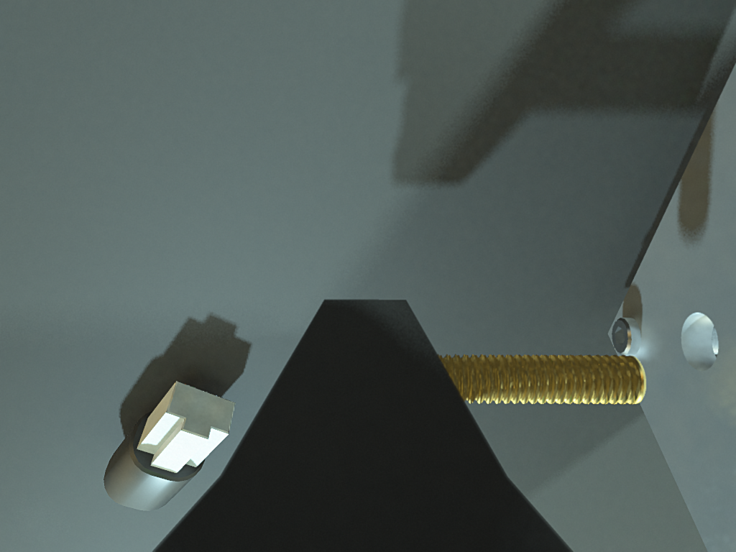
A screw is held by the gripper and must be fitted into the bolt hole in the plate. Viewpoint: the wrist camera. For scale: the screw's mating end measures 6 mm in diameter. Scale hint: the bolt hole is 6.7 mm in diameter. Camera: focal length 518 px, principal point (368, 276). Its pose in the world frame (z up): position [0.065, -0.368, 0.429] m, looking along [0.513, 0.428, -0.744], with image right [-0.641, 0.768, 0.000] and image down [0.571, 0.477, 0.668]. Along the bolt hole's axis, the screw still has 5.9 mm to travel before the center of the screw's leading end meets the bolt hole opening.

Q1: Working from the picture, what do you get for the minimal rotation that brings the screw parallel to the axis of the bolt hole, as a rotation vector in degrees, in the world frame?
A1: [0, 0, 0]
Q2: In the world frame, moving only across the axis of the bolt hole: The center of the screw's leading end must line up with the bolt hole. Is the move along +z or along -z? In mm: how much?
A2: -z, 1.2 mm
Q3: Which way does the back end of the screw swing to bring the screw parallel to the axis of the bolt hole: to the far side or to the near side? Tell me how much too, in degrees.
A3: 0°
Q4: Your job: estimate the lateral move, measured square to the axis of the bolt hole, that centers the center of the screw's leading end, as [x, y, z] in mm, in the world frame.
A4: [-4.4, -3.6, -1.2]
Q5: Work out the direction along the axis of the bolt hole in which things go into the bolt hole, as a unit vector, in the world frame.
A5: [-0.63, 0.77, 0.00]
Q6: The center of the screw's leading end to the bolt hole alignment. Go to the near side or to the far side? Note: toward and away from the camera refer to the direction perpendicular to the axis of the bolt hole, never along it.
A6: Near side
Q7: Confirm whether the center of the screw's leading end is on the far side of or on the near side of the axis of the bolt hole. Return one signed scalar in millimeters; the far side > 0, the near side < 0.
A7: +3.6
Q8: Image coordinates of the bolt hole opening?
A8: (698, 341)
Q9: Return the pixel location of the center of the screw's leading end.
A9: (634, 379)
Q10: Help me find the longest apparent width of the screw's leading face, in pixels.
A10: 49 px
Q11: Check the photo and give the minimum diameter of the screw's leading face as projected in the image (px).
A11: 24 px
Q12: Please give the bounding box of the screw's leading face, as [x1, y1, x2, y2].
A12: [622, 355, 647, 404]
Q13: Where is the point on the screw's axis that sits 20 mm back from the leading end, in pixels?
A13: (468, 378)
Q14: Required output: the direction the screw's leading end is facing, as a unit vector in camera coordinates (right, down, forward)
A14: [1.00, 0.01, 0.00]
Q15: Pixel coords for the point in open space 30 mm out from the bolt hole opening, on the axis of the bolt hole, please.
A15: (439, 340)
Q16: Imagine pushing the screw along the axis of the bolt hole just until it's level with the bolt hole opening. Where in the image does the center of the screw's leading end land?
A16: (683, 379)
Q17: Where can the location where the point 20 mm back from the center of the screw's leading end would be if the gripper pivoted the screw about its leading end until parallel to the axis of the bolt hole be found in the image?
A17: (468, 378)
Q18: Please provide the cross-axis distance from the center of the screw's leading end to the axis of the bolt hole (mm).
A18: 5.8 mm
